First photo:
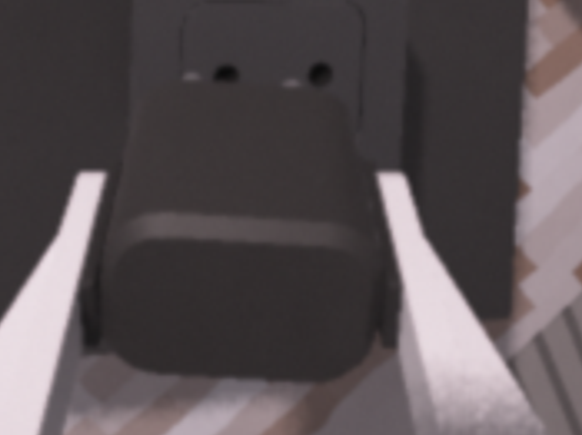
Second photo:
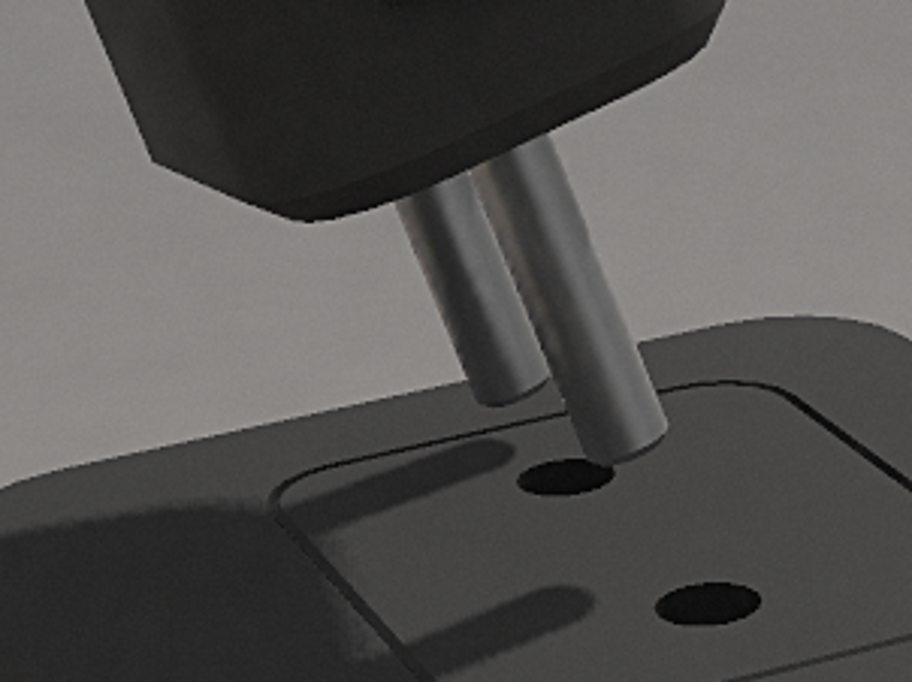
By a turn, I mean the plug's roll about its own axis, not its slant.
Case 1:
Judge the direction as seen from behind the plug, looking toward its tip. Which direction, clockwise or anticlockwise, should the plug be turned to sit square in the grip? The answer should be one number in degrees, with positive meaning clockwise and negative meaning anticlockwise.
-4
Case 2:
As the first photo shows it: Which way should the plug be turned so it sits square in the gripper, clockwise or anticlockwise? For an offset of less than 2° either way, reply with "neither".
anticlockwise
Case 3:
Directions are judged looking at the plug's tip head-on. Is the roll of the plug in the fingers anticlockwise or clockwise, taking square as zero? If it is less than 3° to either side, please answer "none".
anticlockwise
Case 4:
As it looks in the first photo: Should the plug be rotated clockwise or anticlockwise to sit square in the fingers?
anticlockwise
